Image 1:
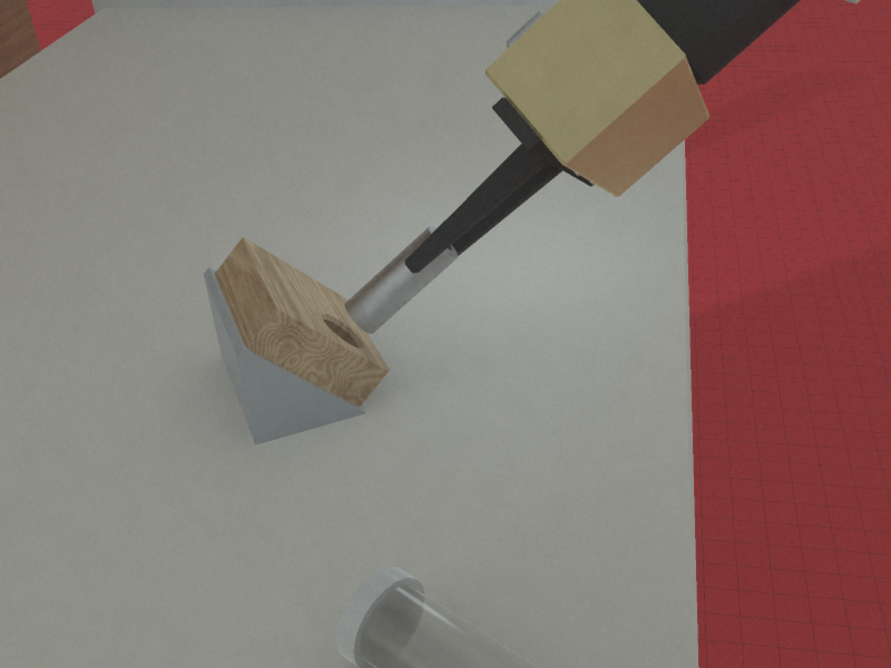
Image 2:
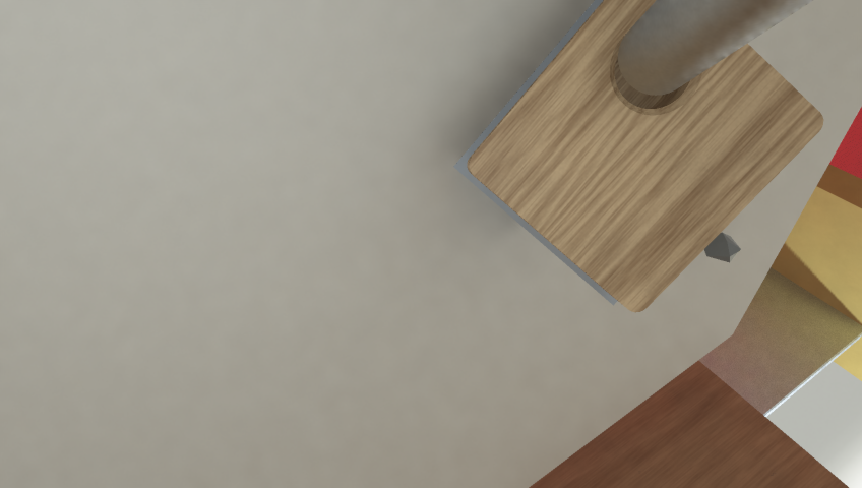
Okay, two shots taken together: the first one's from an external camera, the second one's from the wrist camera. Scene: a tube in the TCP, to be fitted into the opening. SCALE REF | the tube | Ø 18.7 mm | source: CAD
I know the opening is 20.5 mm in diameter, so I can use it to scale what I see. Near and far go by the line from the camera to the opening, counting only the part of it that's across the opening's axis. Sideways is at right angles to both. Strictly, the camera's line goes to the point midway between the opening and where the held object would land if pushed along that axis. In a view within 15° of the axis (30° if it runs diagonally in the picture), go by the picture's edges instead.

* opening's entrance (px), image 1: (343, 331)
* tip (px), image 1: (359, 318)
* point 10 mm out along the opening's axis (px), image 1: (356, 314)
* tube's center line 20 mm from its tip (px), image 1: (391, 289)
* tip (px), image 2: (656, 57)
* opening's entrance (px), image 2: (656, 68)
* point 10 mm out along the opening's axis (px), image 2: (672, 60)
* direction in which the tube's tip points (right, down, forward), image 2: [0.00, 0.00, 1.00]
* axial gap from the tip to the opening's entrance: 9 mm
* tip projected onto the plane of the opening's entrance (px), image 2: (642, 64)
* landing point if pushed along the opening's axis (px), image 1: (347, 332)
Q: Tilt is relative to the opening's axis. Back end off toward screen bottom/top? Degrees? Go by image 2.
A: Toward screen top, 7°
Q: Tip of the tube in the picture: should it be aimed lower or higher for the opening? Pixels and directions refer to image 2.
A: higher
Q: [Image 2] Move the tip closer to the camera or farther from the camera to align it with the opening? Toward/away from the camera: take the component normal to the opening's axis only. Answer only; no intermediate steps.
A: farther
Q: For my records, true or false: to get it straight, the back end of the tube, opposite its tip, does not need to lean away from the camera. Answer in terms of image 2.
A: True
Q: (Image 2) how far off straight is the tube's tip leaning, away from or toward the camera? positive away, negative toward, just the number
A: -6°
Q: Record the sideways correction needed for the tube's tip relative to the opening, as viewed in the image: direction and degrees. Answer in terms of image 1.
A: Right, 8°
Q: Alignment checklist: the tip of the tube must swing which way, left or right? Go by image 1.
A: right
